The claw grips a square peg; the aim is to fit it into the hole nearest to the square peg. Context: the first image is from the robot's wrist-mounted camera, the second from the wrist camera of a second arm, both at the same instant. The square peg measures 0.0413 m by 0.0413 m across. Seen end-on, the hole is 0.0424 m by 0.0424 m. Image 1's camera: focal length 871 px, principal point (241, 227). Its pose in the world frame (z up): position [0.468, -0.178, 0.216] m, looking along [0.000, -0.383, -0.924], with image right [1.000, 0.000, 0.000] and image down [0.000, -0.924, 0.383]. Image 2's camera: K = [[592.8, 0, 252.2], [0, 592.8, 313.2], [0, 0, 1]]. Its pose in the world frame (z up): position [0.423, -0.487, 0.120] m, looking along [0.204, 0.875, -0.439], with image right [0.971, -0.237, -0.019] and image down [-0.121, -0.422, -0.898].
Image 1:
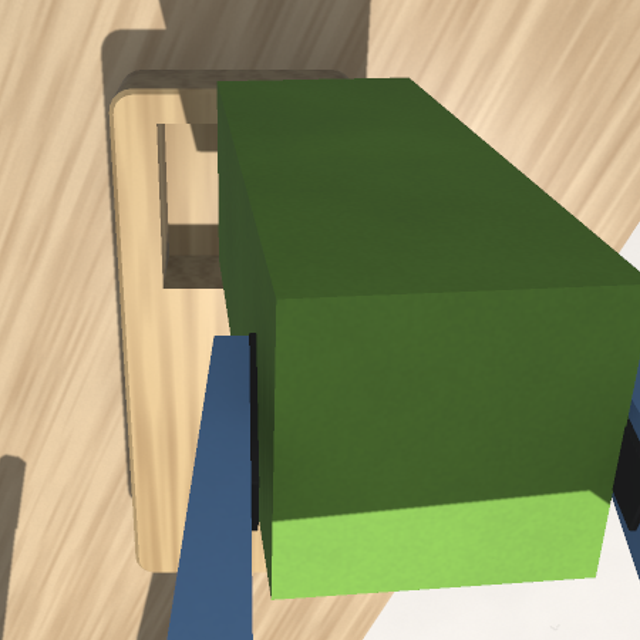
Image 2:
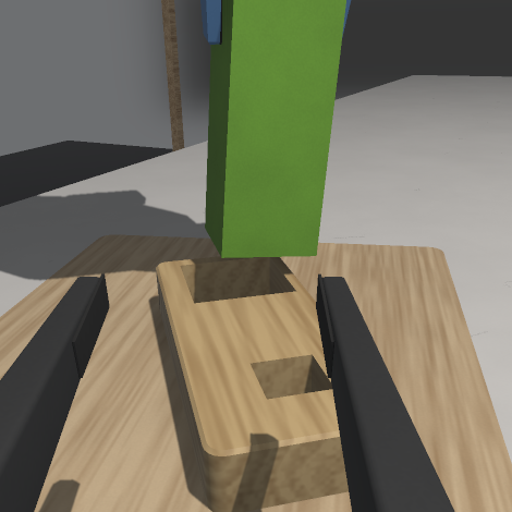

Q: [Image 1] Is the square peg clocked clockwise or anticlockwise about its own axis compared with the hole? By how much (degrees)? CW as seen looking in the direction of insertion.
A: 0.0 degrees
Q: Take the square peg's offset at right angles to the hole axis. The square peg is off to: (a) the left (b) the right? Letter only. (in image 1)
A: b
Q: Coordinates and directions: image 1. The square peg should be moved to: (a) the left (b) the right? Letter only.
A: a
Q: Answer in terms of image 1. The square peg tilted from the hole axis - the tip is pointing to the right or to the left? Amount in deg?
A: Left, 5.0 degrees
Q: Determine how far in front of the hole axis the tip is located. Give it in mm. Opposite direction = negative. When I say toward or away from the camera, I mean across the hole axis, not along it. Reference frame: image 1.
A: 11
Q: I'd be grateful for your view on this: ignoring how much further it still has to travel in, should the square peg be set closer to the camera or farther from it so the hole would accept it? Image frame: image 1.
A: farther
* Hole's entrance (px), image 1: (248, 209)
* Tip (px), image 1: (310, 171)
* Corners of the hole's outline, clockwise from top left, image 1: (156, 123), (341, 123), (333, 288), (163, 288)
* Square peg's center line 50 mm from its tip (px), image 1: (358, 266)
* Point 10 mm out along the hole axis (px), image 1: (248, 225)
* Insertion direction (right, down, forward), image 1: [0.00, -0.38, 0.92]
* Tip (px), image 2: (258, 241)
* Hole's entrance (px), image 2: (235, 277)
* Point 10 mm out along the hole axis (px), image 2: (234, 256)
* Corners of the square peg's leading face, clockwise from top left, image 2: (204, 228), (288, 227), (316, 256), (221, 257)
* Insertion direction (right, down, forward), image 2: [0.02, 0.90, 0.44]
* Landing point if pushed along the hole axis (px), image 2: (258, 263)
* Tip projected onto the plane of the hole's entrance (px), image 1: (307, 156)
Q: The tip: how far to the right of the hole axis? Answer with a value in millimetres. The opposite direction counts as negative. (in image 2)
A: 10
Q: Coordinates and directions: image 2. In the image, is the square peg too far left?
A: No
